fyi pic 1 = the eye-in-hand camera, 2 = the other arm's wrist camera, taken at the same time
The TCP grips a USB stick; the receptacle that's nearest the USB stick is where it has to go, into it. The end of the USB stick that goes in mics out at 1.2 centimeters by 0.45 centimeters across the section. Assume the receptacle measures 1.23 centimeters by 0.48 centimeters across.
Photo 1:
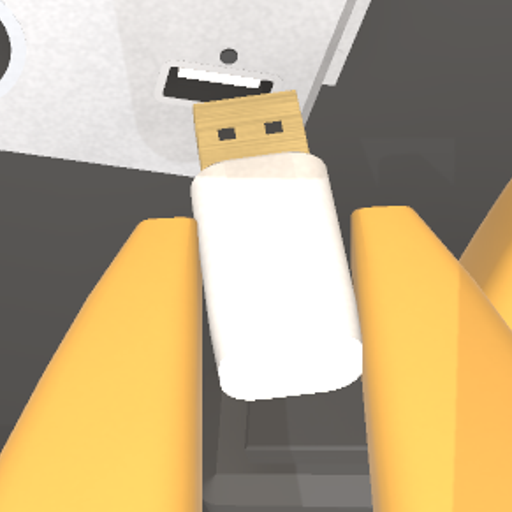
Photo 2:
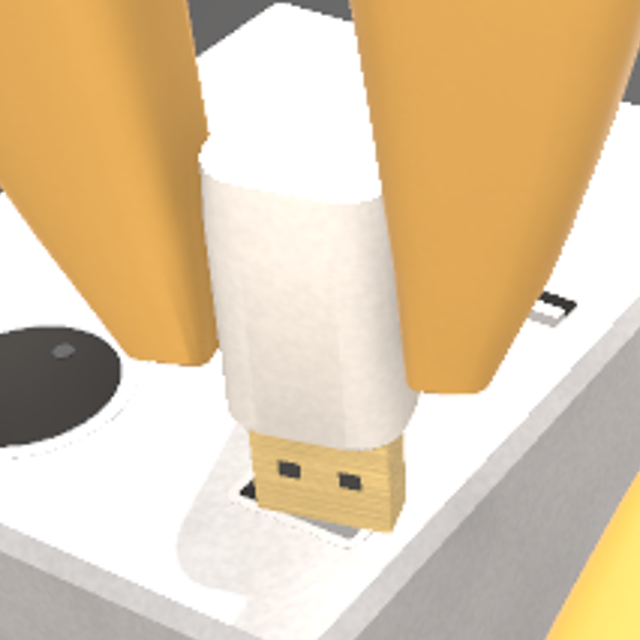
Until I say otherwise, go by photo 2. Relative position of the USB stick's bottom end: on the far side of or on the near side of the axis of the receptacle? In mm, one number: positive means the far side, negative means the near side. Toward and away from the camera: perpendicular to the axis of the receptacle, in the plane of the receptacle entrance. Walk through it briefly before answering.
Photo 2: tip at x=332, y=504, receptacle at x=309, y=500
Photo 1: tip at x=244, y=109, receptacle at x=217, y=88
Let g be the gap along the axis, d the offset away from photo 2's camera, and s the offset to the right in photo 2
s ≈ 1.8 mm
In photo 2 it looks -0.7 mm out along the axis: 0.74 g + 0.67 d = -0.7
In photo 1 it looks 2.5 mm out along the axis: 0.68 g - 0.65 d - 0.34 s = 2.5
Solving: g = 1.7 mm, d = -3.0 mm
Answer: -3.0

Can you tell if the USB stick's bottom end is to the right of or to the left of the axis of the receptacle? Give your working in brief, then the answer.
Tip at x=332, y=504, receptacle at x=309, y=500
Gap along the axis ≈ 1.8 mm
Pushed straight in, it lands at x=334, y=519
Its miss has a component of 21.2 px right
Scale that way ≈ 11.7 px/mm
Offset = 21.2 / 11.7 = 1.8 mm
Answer: Right

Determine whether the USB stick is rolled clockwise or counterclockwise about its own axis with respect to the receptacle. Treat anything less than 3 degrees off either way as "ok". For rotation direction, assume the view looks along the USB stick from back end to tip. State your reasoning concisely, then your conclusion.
Across its tip, its midline runs from x=265, y=491 to x=399, y=517
Matched to the receptacle, that would run from x=275, y=477 to x=389, y=532
So it's rolled about 17° counterclockwise
Answer: Counterclockwise

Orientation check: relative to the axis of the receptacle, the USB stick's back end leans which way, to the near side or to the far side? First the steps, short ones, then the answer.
If it were straight, the USB stick would be seen about 47° from end-on
It's seen about 44° from end-on
Its back end leans 47 - 44 = 3° to the near side, so its tip points to the far side
Answer: Near side
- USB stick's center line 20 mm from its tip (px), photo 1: x=268, y=240
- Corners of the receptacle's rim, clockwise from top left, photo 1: x=170, y=65, x=274, y=81, x=263, y=110, x=161, y=95
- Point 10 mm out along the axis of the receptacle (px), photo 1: x=220, y=150
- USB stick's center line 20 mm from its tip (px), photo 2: x=318, y=328
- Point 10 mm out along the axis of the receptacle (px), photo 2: x=294, y=414
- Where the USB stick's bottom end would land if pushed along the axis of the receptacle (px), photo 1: x=243, y=98
